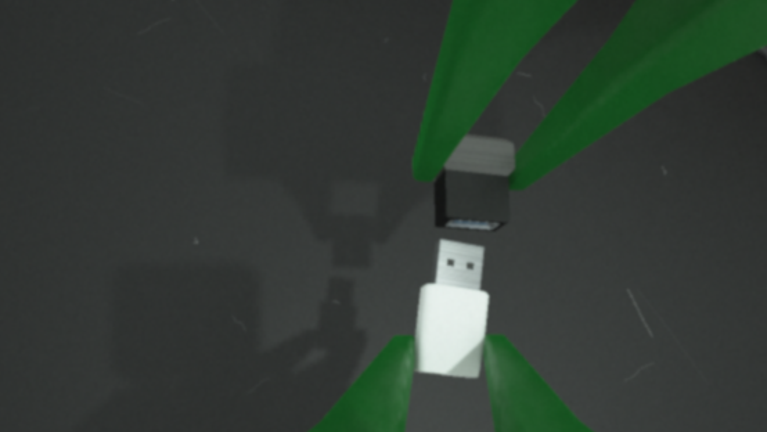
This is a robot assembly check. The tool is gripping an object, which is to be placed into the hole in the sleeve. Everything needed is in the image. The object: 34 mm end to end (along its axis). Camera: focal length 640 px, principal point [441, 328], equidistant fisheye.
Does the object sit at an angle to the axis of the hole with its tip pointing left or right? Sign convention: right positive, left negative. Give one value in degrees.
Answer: 7
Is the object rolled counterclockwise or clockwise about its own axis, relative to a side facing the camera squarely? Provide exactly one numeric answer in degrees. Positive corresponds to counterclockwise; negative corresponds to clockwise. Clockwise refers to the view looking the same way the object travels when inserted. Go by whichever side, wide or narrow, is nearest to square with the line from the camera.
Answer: -18
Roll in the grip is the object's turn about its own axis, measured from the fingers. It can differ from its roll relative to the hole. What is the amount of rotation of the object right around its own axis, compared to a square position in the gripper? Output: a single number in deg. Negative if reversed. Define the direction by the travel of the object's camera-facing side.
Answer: 18
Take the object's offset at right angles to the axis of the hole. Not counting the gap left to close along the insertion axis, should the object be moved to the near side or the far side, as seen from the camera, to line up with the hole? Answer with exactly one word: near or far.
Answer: far
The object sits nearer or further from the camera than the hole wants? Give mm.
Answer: Nearer, 2.9 mm.
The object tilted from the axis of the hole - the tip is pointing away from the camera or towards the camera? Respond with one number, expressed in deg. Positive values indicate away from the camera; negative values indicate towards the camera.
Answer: -1
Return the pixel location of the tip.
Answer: [459, 244]
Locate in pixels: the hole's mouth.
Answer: [472, 224]
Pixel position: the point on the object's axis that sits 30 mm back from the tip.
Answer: [447, 359]
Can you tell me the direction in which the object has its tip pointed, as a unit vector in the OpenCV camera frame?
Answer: [0.11, -0.99, 0.11]
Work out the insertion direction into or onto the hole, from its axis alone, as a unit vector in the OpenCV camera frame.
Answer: [-0.02, -0.99, 0.12]
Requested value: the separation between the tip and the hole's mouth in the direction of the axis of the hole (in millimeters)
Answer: 6.0 mm
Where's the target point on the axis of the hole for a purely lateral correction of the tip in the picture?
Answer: [473, 246]
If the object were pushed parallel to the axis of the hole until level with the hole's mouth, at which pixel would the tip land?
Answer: [459, 222]
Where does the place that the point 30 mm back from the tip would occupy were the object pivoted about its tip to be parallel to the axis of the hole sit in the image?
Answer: [462, 360]
